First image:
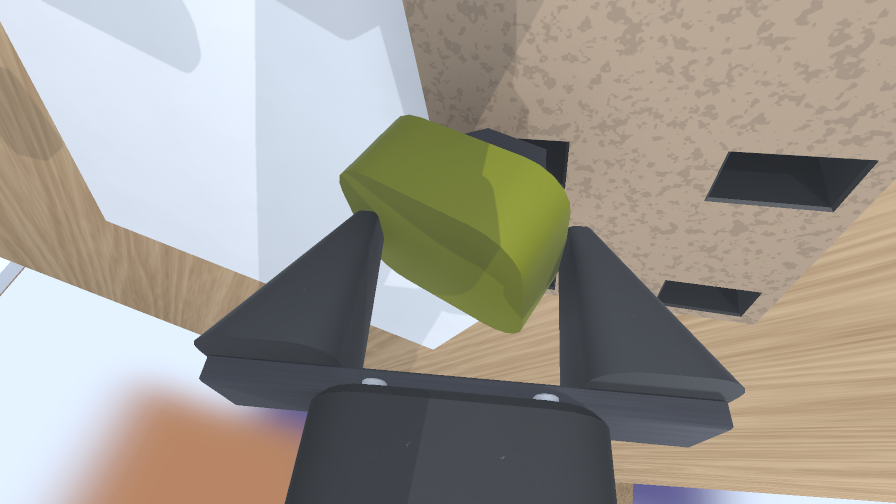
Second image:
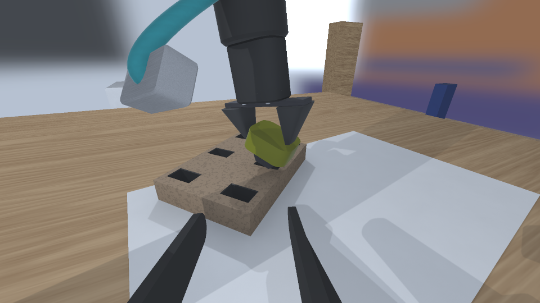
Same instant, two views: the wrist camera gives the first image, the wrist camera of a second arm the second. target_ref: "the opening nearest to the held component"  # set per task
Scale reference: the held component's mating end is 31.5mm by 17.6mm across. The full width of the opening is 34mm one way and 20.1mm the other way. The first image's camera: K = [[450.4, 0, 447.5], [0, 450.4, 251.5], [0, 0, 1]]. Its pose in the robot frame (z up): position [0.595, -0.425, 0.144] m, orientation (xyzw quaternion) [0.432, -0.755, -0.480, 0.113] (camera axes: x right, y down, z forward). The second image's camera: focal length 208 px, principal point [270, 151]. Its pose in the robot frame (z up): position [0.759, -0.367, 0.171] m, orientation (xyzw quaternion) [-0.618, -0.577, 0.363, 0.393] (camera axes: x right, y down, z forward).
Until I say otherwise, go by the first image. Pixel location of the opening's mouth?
[513, 162]

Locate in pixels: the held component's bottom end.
[516, 151]

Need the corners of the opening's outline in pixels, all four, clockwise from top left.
[461, 137], [566, 143], [562, 186], [468, 178]

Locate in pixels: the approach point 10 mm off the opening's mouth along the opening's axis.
[508, 184]

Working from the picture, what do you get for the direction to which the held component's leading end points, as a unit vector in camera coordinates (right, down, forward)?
[0.57, -0.72, 0.39]

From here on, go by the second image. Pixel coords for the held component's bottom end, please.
[264, 163]

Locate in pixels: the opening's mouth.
[268, 163]

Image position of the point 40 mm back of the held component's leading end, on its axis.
[274, 138]

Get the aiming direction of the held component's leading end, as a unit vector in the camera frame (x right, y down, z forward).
[-0.32, 0.78, 0.54]

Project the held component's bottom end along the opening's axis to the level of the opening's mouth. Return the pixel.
[264, 166]

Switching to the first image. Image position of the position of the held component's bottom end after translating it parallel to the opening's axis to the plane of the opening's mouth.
[518, 141]

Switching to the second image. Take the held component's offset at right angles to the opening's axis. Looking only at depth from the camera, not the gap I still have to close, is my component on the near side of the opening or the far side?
It's on the near side.

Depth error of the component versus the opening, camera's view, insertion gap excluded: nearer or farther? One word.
nearer

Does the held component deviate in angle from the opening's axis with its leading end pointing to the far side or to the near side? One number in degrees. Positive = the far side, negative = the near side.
10

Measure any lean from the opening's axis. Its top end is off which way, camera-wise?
Toward the camera.

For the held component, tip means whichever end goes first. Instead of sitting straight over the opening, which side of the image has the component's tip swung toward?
Left

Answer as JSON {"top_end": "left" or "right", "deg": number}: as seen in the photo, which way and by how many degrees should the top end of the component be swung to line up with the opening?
{"top_end": "left", "deg": 18}

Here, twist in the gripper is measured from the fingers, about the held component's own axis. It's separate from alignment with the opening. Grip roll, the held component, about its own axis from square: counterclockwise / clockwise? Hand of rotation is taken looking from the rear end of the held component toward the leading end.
counterclockwise

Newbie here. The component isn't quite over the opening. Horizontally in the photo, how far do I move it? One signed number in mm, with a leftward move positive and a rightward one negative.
-6 mm

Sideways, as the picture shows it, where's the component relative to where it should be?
Too far left

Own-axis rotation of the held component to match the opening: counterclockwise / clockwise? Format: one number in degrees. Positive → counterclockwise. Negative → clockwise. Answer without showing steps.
1
